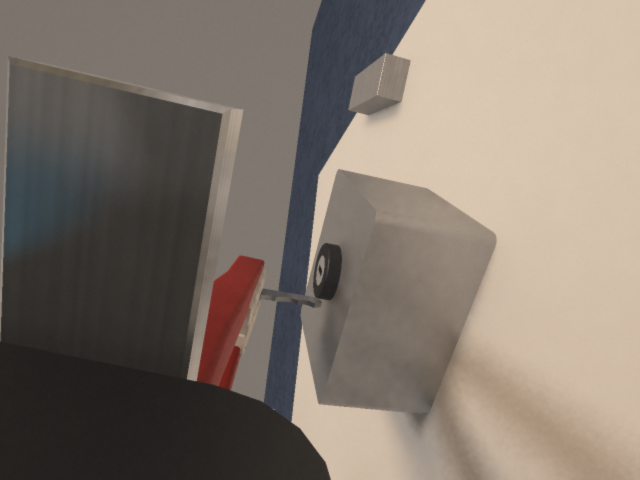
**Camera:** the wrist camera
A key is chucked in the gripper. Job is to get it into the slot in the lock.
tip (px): x=320, y=303
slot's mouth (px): x=320, y=270
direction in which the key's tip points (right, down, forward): [0.96, 0.19, 0.21]
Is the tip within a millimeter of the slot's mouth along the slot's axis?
yes
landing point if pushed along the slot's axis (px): x=321, y=303
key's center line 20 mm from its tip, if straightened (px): x=270, y=296
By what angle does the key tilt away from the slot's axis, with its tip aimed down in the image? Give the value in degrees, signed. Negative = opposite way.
1
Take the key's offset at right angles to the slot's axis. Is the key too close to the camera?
Yes.
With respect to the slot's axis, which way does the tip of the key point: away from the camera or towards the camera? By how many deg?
0°
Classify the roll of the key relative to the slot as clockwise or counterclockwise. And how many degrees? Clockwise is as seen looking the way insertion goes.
Can't tell exactly from this view: probably between 20° clockwise and 9° counterclockwise. A closer look or another angle would help.
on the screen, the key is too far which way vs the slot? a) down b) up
a
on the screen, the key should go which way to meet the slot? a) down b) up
b
